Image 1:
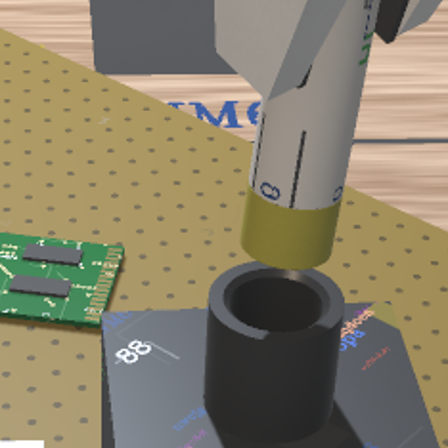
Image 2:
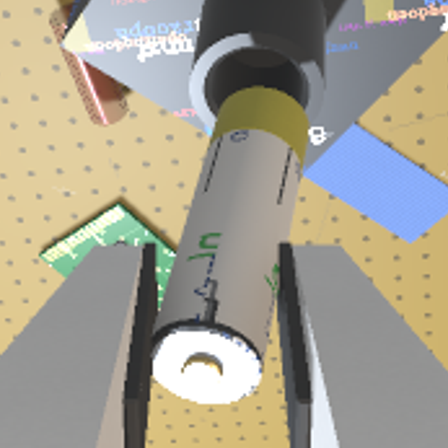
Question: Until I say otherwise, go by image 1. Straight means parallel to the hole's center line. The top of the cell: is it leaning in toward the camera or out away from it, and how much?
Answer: Out away from the camera, 4 degrees
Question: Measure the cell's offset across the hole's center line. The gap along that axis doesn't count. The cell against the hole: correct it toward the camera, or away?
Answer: away
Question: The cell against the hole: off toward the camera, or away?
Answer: toward the camera
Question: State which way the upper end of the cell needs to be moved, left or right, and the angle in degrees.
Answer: Left, 4 degrees
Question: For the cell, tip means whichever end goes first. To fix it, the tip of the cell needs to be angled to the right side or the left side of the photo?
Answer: It needs to be angled to the right side.
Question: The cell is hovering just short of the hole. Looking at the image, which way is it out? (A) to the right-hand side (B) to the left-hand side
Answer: A
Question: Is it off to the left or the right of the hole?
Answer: right
